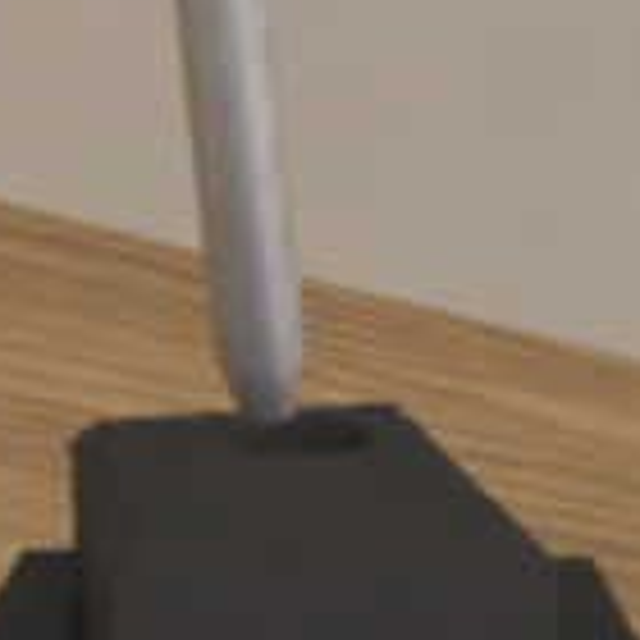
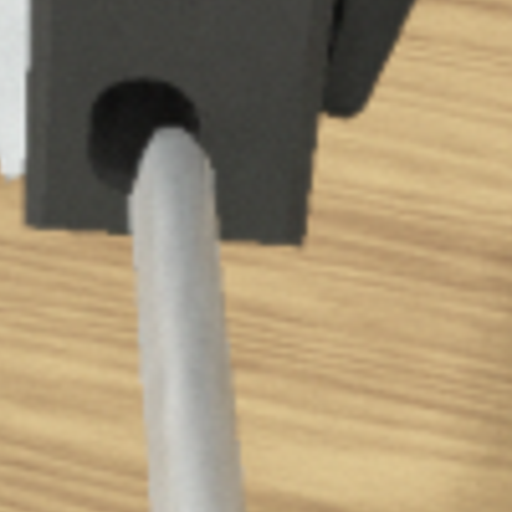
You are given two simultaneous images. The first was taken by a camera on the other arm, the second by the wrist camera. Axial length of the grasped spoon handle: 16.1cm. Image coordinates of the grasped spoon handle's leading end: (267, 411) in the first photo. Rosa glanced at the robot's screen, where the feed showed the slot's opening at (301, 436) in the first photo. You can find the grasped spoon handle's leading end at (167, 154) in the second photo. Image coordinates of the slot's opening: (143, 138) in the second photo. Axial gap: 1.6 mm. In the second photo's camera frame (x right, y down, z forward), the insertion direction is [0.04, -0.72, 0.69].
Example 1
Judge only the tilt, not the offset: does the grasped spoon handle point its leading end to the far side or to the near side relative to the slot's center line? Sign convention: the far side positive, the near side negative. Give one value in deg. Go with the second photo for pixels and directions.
4.6

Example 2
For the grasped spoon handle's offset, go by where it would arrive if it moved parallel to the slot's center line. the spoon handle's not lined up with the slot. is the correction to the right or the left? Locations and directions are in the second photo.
to the left

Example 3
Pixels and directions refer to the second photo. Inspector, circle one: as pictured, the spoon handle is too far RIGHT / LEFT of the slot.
Right

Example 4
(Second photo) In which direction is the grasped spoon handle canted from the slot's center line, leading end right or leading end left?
Left

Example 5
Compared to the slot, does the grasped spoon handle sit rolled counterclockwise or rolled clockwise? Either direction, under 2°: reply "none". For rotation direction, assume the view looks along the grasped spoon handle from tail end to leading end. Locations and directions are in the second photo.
Clockwise

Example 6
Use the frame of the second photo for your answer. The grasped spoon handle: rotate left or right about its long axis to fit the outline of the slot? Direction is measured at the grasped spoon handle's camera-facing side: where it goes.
Left
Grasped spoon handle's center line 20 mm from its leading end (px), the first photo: (230, 69)
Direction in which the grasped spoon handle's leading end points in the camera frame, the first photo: [0.11, 0.98, 0.19]
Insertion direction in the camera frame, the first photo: [0.04, 0.99, 0.10]
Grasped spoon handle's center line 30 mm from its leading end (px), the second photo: (190, 418)
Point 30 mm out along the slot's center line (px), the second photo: (123, 424)
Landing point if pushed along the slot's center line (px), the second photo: (168, 141)
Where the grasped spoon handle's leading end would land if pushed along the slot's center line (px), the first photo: (268, 438)

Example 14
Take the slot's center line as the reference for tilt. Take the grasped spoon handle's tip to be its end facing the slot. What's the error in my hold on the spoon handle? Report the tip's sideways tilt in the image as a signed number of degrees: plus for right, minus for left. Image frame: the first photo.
4.0°
